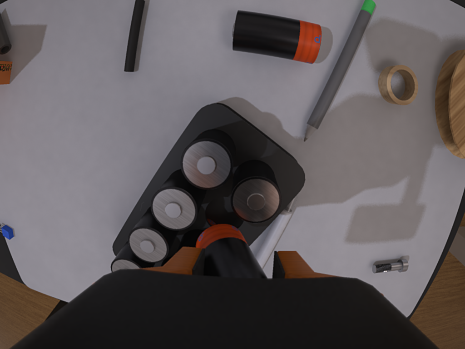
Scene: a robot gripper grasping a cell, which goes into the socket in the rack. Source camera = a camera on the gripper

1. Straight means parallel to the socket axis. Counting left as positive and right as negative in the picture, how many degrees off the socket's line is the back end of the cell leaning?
-18°
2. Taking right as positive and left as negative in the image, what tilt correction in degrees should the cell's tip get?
18°
